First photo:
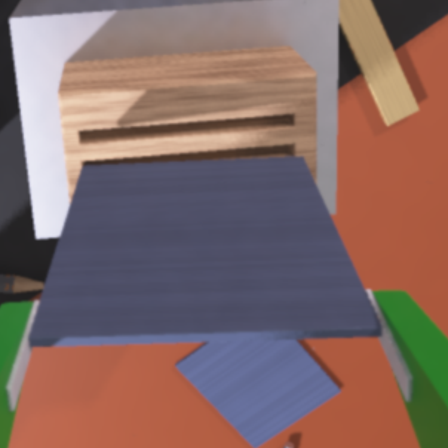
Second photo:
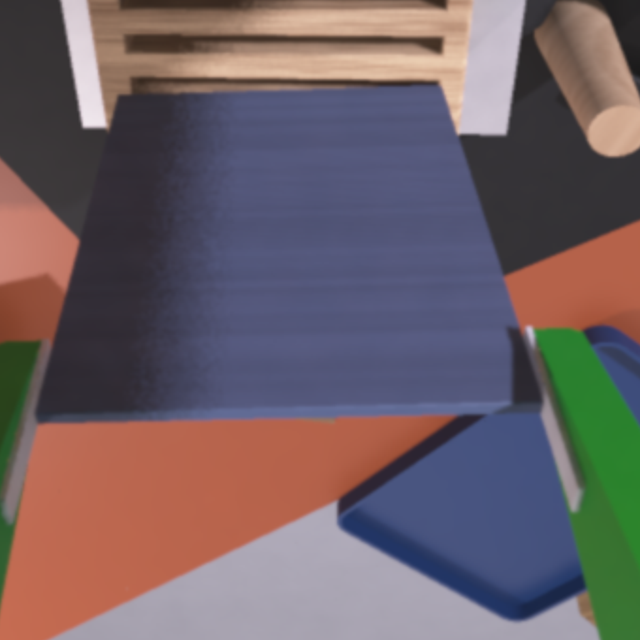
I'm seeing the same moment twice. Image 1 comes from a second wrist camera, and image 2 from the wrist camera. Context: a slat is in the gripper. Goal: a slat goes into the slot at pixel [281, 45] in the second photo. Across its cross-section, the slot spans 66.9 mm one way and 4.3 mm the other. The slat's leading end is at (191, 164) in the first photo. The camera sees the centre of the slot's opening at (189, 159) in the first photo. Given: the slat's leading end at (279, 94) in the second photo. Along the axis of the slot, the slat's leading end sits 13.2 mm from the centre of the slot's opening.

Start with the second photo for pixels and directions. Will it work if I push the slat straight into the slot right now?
Not yet. Tilt the slat's back end 5° left, pivoting on its leading end. Shift the slat 1 mm left and 4 mm toward the camera. Then guide it straight in.
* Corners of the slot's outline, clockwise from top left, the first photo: (81, 161), (294, 144), (294, 157), (83, 173)
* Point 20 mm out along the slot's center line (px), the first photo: (196, 187)
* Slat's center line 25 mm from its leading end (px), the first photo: (194, 202)
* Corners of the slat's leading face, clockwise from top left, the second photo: (121, 93), (438, 84), (437, 94), (122, 103)
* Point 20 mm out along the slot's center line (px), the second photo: (274, 91)
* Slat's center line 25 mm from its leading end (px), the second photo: (281, 165)
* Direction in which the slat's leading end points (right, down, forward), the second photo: [0.00, -0.59, 0.81]
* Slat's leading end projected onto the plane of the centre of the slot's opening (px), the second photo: (284, 63)
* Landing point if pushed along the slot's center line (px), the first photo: (186, 146)
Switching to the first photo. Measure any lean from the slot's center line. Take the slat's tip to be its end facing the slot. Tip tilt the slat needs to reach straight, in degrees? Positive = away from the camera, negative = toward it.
-2°
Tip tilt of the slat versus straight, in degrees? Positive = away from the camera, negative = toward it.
+2°
